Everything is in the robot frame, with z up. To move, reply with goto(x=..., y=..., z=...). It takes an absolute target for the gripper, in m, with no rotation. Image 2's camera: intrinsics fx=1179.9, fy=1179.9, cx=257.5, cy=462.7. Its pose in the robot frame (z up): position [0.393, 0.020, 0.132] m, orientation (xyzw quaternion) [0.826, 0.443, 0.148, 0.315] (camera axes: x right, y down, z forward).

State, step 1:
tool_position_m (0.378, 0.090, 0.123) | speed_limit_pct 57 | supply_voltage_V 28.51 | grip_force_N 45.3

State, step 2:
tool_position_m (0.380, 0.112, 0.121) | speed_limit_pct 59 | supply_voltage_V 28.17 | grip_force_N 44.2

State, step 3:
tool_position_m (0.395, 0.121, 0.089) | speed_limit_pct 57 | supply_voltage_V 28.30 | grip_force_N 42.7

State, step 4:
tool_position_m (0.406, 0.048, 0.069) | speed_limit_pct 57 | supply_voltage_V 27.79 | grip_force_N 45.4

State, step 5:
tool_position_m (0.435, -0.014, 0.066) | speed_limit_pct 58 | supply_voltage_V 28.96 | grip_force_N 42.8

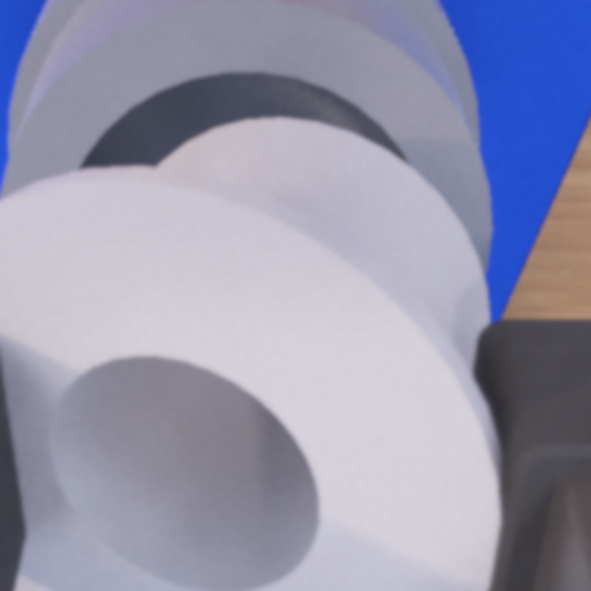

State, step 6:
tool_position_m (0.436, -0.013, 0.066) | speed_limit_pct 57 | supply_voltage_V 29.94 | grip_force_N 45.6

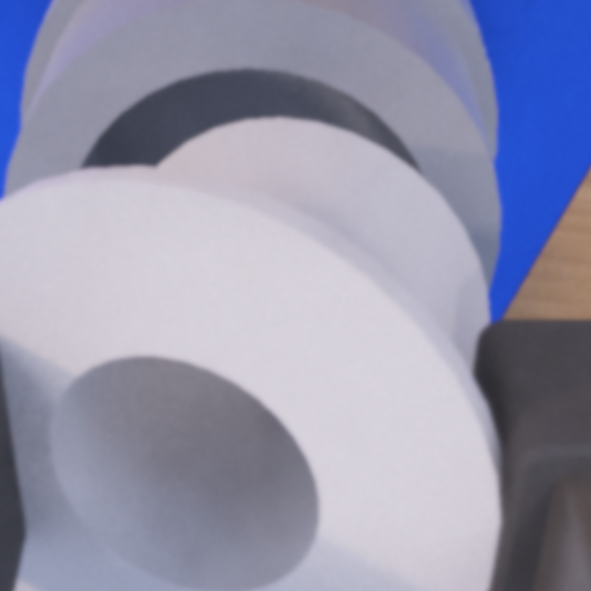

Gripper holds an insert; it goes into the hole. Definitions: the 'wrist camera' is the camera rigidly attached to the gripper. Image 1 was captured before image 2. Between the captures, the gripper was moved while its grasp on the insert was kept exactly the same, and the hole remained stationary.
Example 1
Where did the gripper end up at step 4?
(0.406, 0.048, 0.069)
